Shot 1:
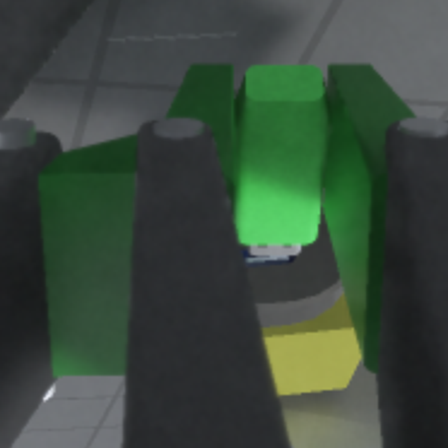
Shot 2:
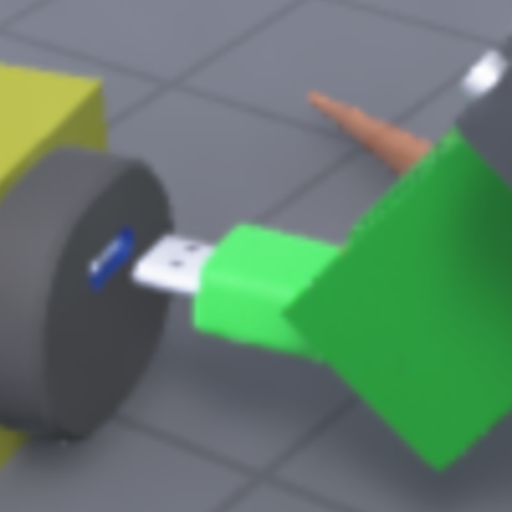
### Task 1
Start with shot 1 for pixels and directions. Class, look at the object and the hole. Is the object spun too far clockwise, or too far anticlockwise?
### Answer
clockwise

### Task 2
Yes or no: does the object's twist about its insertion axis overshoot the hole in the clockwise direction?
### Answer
Yes

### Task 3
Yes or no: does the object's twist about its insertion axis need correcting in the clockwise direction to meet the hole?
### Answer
No

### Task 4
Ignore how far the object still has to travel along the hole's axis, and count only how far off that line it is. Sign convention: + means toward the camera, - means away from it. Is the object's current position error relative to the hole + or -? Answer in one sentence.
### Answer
The error is +.

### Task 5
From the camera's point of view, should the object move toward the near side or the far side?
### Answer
Toward the far side.

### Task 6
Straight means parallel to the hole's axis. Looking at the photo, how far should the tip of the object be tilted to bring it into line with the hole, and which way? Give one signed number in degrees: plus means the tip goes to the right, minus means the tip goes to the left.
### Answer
-4°

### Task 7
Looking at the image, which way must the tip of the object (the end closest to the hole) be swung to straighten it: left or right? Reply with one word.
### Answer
left

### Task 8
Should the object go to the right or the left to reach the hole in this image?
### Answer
The left

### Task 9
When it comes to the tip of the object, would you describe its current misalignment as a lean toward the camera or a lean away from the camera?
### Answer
Toward
